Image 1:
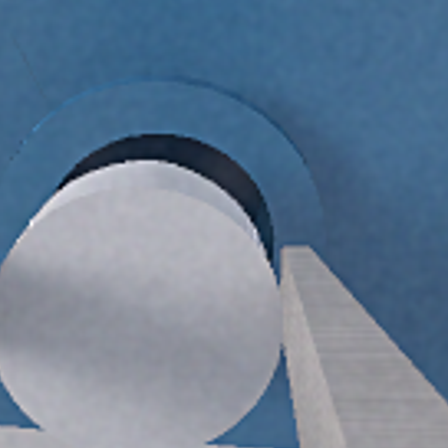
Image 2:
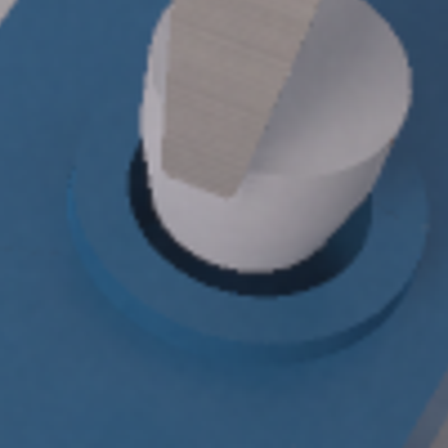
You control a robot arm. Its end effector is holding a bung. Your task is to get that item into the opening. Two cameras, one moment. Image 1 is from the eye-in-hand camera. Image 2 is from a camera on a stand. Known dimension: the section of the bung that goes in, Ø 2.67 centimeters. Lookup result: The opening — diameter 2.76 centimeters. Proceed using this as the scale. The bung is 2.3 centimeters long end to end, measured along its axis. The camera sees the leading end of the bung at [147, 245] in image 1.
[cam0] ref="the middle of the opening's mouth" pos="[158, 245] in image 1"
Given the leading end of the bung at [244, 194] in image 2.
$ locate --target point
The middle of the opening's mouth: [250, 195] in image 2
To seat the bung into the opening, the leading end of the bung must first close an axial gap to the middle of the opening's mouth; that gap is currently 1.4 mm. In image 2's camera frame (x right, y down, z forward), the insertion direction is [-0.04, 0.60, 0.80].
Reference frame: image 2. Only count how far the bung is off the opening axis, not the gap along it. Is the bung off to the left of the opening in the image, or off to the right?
It's off to the left.
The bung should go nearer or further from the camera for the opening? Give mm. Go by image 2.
Further, 1.2 mm.
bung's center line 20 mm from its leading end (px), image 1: [138, 313]
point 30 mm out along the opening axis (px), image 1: [147, 356]
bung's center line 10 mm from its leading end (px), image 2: [259, 142]
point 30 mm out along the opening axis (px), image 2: [297, 33]
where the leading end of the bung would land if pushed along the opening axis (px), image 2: [242, 202]
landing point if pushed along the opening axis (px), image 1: [148, 241]
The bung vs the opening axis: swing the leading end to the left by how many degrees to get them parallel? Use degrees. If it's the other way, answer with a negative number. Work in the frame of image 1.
0
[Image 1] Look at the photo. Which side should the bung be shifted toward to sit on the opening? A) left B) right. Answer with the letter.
B
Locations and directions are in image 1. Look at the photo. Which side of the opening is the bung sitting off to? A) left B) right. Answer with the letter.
A
